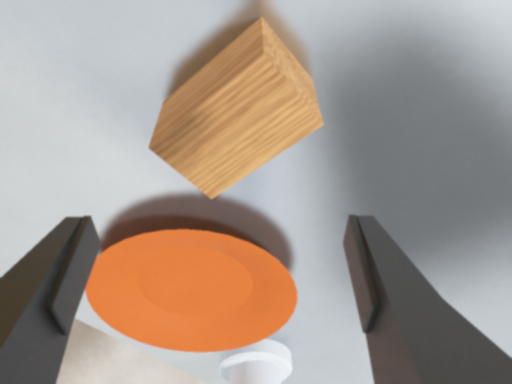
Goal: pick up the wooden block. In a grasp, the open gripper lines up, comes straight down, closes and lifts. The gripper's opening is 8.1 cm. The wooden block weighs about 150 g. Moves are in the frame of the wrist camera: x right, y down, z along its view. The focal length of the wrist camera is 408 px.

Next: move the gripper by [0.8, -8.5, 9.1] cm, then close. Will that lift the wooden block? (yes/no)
no

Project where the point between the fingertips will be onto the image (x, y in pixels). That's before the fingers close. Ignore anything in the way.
[250, 58]
